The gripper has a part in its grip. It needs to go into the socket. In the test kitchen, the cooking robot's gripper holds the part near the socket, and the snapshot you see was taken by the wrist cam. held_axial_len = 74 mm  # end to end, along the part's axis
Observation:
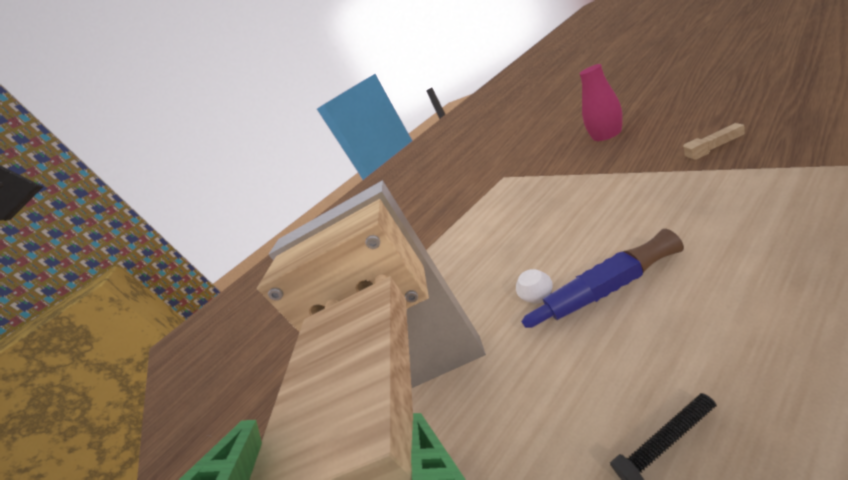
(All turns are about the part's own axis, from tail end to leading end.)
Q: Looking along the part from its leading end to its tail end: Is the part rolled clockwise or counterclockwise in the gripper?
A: clockwise
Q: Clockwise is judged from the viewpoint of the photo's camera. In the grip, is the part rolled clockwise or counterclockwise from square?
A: counterclockwise
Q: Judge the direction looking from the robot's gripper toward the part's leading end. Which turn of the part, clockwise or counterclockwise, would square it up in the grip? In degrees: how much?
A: clockwise, 31°
